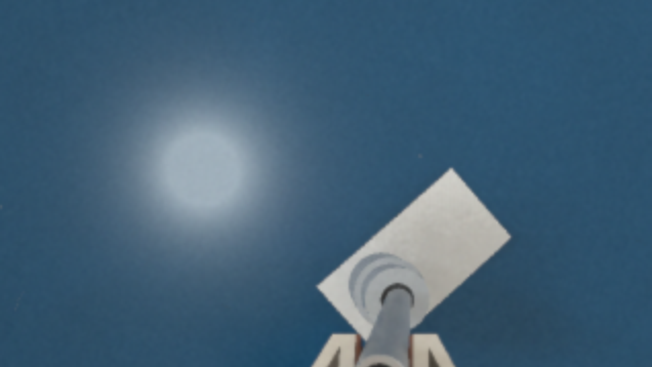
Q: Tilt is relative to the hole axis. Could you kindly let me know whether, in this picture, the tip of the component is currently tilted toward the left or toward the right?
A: The tip is tilted toward the right.
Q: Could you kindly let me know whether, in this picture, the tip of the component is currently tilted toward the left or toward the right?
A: The tip is tilted toward the right.
